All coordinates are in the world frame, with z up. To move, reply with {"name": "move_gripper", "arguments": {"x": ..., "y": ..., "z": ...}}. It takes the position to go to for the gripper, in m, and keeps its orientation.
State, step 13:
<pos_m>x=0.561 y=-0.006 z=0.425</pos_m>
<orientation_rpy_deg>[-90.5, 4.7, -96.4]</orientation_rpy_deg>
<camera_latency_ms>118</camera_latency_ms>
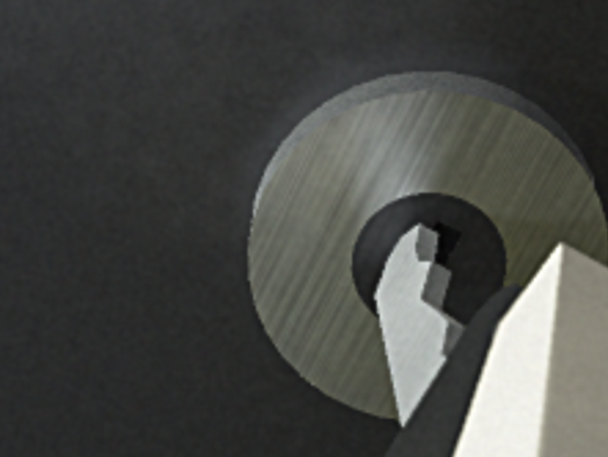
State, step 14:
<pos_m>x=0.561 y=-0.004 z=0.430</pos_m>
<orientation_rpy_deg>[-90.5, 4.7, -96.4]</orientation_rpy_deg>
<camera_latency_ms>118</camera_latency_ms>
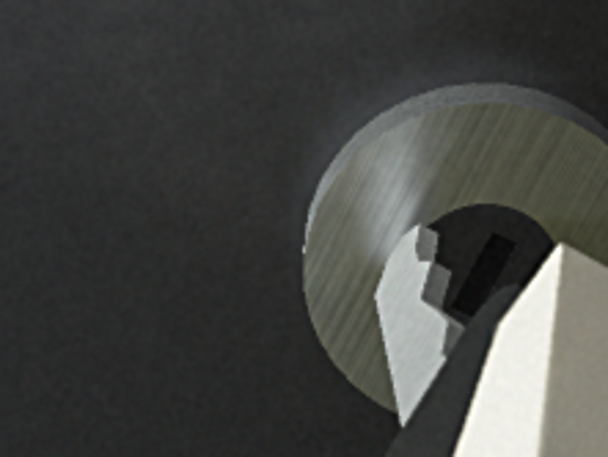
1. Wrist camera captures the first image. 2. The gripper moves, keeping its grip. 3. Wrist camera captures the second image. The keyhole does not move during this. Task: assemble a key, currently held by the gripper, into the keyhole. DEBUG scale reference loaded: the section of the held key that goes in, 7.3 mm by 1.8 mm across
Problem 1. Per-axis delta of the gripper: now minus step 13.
x=0.000 y=0.002 z=0.005
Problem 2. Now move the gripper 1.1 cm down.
{"name": "move_gripper", "arguments": {"x": 0.561, "y": -0.004, "z": 0.419}}
